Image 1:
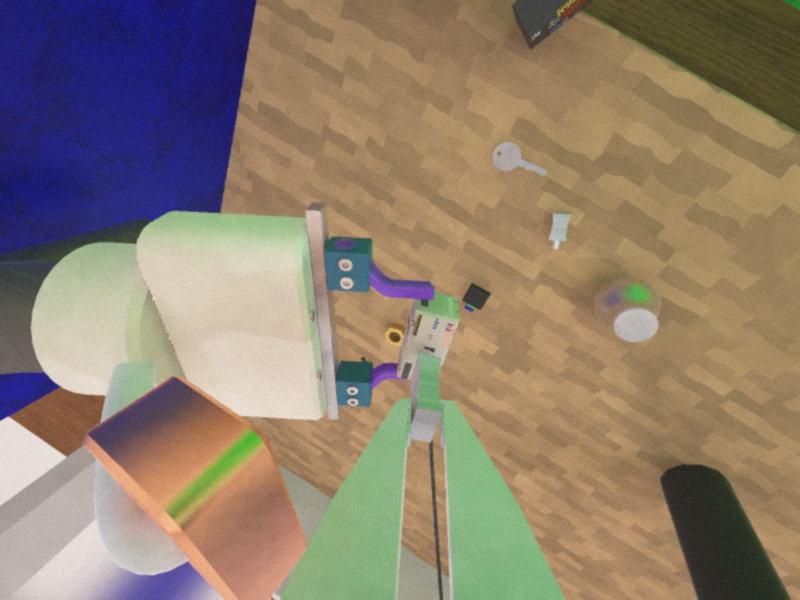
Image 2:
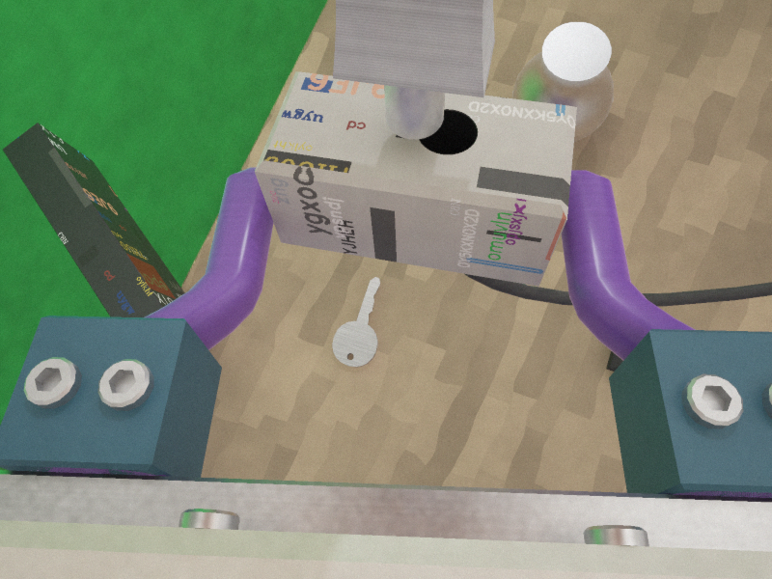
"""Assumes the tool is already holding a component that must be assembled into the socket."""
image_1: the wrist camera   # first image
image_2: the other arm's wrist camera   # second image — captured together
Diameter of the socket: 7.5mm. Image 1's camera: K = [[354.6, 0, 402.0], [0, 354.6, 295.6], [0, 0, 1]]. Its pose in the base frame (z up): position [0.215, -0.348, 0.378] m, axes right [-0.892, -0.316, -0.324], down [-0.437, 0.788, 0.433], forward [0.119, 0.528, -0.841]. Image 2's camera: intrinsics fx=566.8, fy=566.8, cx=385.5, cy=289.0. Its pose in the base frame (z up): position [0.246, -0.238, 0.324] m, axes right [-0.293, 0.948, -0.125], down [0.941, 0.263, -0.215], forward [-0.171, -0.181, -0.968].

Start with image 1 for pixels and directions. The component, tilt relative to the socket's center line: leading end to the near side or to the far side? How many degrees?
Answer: 0 deg
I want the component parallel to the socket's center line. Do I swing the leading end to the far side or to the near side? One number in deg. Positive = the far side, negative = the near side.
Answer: 0
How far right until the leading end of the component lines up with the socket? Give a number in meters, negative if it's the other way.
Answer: 0.0004
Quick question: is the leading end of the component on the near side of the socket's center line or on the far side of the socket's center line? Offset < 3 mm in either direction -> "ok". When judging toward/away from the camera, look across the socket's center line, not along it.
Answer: near side
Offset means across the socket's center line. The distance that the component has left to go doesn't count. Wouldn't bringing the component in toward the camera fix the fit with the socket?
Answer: No
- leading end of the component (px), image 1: (425, 355)
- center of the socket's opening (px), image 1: (425, 358)
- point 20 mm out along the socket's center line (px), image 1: (425, 393)
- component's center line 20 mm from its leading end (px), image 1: (424, 391)
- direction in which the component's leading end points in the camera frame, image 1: [0.06, -0.54, 0.84]
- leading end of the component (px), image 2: (414, 118)
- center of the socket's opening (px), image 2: (447, 131)
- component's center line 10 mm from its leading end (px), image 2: (415, 50)
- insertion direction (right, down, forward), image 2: [0.04, 0.47, 0.88]
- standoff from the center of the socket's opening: 0.0028 m
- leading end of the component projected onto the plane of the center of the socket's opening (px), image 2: (414, 135)
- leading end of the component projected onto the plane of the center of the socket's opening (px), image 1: (425, 350)
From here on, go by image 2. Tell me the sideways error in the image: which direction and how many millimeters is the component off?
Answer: Left, 4.2 mm
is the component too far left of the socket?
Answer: yes
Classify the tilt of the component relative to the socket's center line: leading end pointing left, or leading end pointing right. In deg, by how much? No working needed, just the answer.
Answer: 0 deg
